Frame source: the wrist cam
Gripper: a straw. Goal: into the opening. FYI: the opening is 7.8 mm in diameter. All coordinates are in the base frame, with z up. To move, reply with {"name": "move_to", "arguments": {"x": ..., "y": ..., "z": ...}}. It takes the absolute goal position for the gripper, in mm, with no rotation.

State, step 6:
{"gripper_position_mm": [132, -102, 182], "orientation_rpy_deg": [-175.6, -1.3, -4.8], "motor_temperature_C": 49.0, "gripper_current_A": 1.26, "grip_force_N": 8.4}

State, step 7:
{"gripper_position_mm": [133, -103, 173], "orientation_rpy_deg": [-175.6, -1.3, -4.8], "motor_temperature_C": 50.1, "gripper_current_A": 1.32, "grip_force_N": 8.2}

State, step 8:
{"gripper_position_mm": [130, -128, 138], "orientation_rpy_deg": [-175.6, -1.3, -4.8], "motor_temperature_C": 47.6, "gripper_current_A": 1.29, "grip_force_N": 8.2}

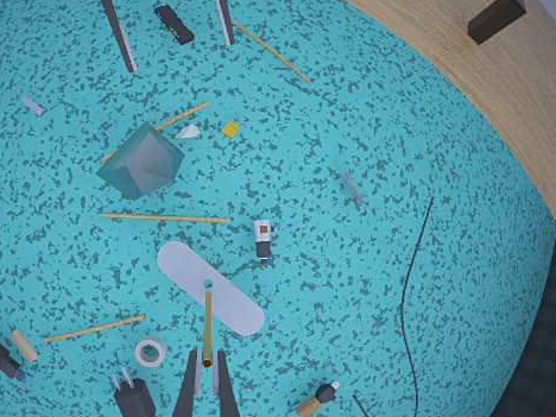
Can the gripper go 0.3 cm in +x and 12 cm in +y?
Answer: {"name": "move_to", "arguments": {"x": 133, "y": -8, "z": 138}}
